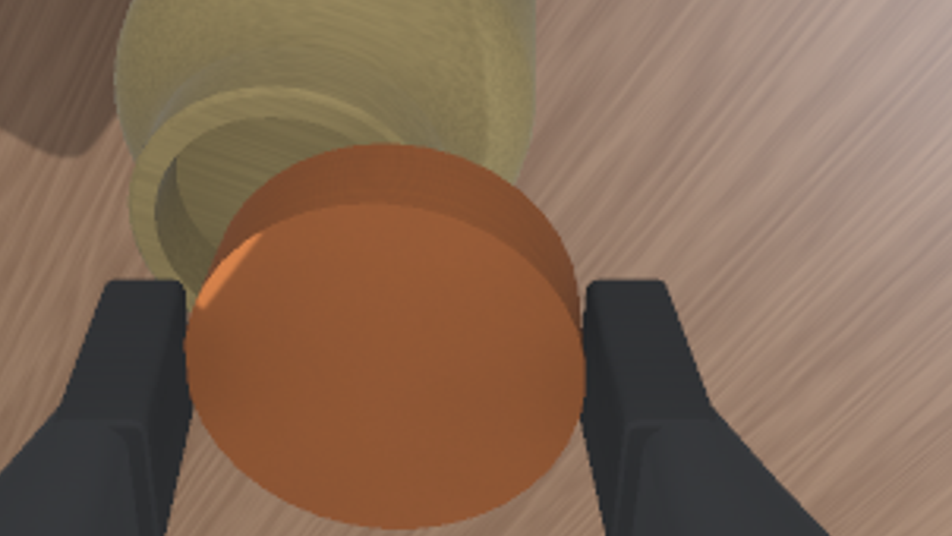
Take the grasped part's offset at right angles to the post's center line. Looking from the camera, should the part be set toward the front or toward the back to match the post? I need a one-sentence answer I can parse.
It should be set toward the front.
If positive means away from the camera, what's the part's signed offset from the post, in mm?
+3.7 mm
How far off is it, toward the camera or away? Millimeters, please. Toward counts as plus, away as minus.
-3.7 mm
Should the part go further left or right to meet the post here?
left
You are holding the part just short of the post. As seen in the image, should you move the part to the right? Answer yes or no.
No
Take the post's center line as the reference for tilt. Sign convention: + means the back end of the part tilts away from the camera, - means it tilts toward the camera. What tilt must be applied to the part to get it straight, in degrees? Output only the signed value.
+5
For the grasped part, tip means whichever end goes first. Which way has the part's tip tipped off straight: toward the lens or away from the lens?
Away from the lens, by 5°.
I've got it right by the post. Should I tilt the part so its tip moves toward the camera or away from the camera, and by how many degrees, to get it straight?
Tip toward the camera, 5°
